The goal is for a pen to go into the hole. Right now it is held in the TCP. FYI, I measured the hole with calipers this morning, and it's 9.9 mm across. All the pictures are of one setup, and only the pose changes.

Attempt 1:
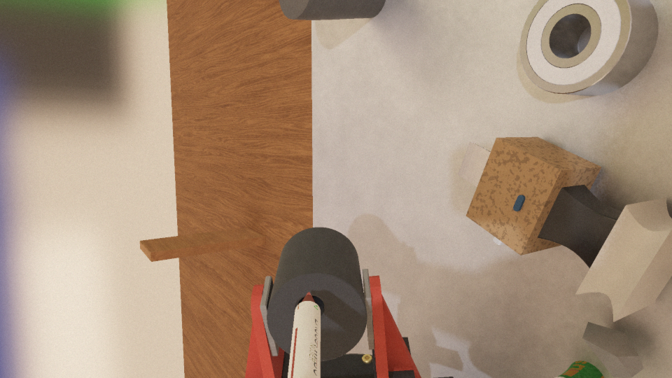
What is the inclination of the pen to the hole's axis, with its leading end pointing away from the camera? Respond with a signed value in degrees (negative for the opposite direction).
0
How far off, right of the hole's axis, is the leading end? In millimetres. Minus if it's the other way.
-1.1
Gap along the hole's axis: 2.7 mm

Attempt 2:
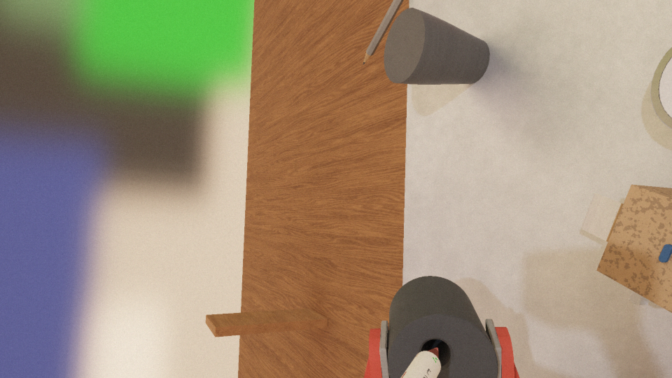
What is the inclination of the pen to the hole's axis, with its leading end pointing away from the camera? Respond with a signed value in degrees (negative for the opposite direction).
+5
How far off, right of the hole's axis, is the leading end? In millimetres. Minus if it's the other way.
+0.7
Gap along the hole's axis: 0.3 mm

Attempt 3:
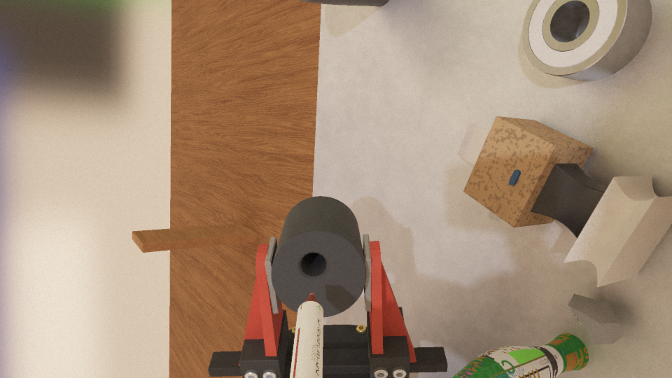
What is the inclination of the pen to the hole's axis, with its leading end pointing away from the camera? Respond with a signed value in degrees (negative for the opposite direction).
0
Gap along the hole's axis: 14.8 mm

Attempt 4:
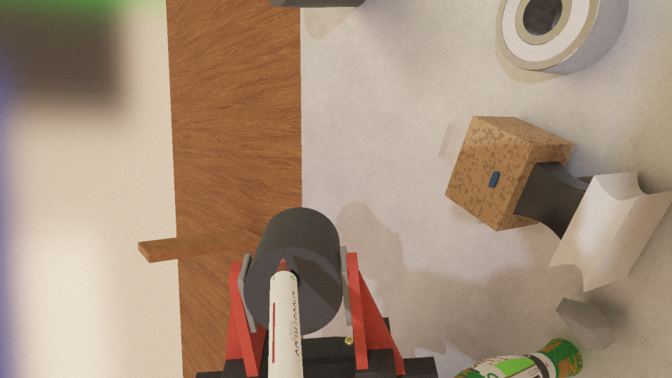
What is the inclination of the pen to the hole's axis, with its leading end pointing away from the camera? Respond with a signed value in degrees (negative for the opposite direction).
-8
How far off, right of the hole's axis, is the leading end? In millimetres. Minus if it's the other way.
-2.9
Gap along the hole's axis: 8.2 mm

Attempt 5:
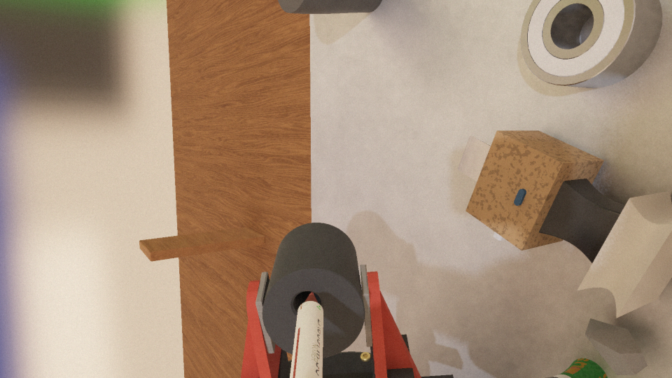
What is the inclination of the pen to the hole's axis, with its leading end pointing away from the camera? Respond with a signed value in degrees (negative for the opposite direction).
0
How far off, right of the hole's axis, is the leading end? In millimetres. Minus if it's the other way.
+1.3
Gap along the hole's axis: 0.1 mm

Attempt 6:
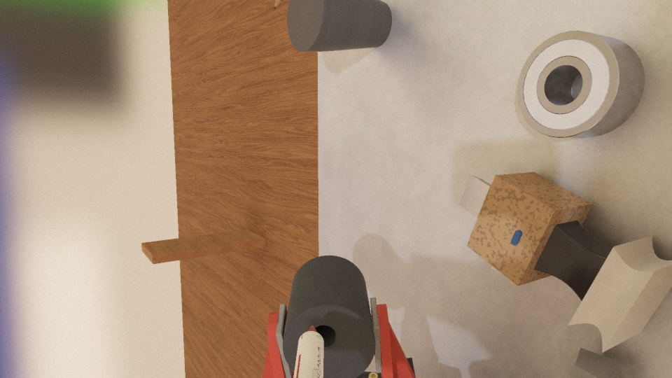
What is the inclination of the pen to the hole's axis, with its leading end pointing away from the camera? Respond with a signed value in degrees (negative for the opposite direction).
+9
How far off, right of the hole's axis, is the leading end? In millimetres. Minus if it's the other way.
-4.2
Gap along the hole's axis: 12.0 mm

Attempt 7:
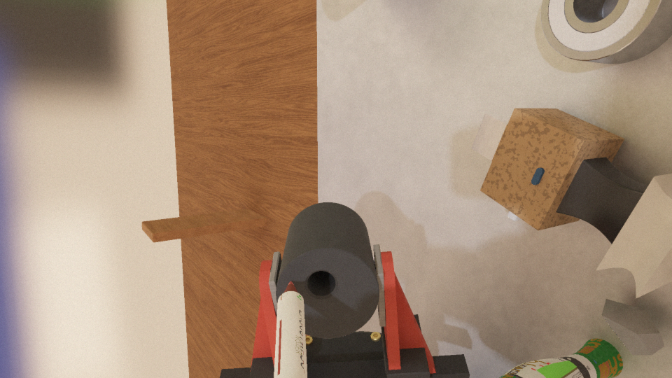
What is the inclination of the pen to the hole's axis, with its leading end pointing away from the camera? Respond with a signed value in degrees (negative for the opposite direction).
0
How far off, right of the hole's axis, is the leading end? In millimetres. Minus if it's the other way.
-10.5
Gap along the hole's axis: 0.8 mm

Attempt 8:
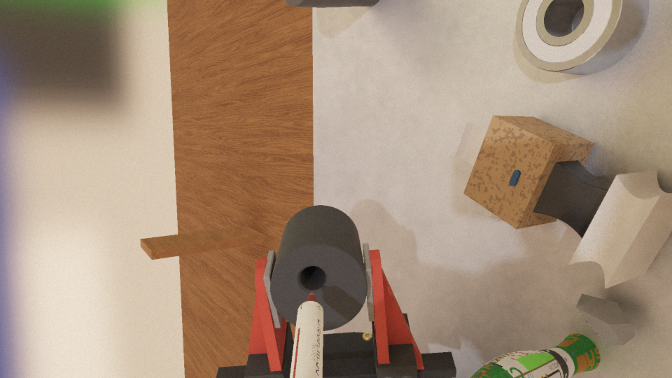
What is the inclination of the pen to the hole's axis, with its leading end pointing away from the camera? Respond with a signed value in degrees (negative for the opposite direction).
0
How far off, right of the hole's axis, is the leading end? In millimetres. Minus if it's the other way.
0.0
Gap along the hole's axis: 10.3 mm
